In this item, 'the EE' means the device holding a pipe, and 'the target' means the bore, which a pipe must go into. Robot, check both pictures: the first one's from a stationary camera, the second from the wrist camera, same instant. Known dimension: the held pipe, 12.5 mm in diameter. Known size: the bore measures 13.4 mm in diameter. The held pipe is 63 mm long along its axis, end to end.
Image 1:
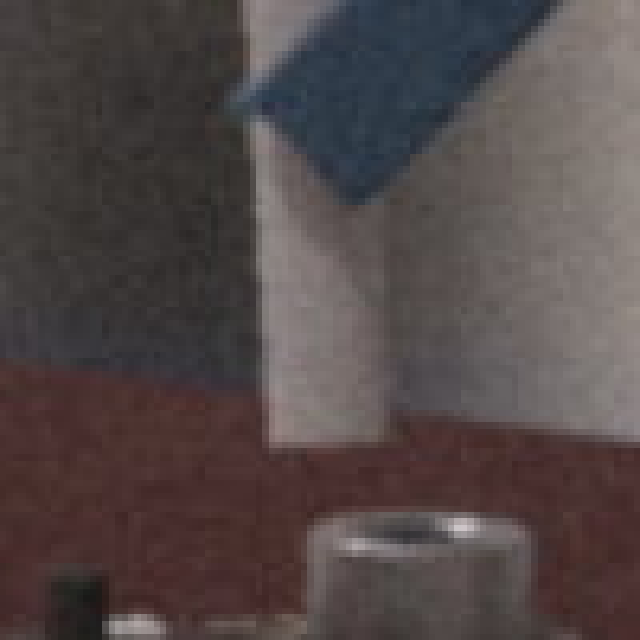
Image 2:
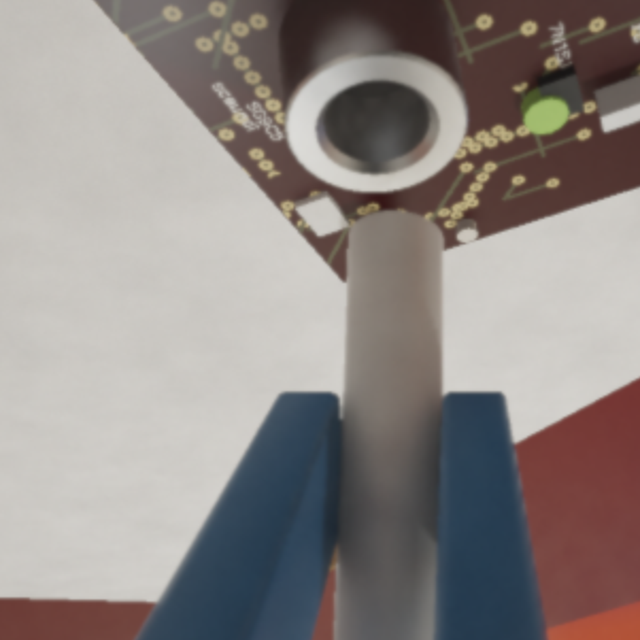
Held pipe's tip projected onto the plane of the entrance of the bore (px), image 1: [329, 531]
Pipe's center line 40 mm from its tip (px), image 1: [310, 41]
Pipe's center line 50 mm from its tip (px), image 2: [389, 618]
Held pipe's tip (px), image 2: [396, 239]
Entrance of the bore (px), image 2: [378, 130]
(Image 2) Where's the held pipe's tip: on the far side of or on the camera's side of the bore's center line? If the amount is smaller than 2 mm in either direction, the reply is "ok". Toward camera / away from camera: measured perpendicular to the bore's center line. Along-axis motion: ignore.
Far side
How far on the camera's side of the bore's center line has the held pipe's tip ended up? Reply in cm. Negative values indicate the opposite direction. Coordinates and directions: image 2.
-0.95
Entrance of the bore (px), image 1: [421, 530]
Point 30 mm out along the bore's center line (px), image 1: [427, 236]
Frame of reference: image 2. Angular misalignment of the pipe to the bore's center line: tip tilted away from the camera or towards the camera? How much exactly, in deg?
Towards, 3.1 degrees
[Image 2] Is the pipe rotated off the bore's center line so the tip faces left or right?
Right
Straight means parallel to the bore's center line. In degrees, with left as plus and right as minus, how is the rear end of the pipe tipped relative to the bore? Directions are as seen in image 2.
+7.6°
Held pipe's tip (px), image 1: [330, 441]
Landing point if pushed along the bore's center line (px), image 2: [388, 182]
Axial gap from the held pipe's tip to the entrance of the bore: 0.92 cm
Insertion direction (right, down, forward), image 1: [-0.03, 0.96, 0.27]
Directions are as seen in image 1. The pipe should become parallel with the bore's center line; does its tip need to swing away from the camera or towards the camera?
Away
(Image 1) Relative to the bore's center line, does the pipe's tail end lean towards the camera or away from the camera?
Away
